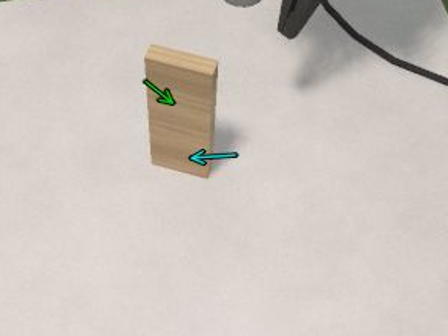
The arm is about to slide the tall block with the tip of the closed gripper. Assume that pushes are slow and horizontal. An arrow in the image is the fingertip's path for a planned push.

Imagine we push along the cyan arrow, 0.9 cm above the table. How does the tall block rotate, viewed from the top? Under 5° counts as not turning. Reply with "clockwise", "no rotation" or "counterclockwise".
clockwise
